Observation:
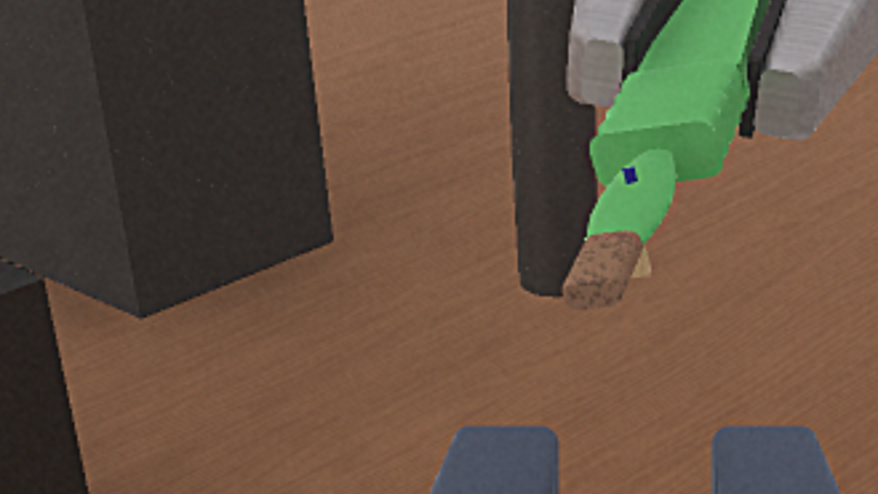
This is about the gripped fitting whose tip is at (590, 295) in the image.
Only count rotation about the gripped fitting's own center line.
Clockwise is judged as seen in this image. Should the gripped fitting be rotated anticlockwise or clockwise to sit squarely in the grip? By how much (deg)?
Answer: clockwise, 19.6°

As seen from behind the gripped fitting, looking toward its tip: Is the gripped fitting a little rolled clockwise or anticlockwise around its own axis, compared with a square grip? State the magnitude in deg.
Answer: clockwise, 19.6°

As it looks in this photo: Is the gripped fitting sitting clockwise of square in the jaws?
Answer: no
